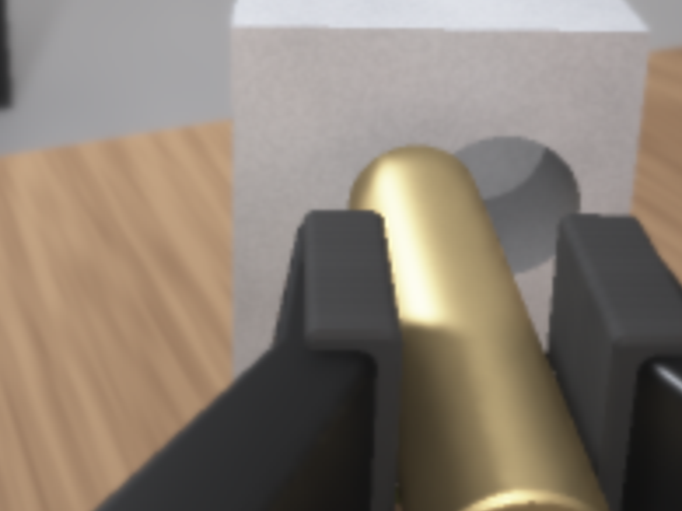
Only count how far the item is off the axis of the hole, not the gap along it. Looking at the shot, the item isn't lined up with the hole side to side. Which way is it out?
Left

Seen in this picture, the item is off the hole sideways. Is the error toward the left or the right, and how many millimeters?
Toward the left, 9.8 mm

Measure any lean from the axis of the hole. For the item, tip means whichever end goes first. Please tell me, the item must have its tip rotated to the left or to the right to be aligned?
To the right.

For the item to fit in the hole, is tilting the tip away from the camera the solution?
Yes

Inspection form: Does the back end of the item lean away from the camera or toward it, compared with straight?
The back end leans 2° away from the camera.

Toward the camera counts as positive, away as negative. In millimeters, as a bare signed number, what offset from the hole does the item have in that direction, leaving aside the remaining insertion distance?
7.9

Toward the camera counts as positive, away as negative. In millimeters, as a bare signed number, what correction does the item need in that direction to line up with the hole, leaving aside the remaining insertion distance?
-7.9
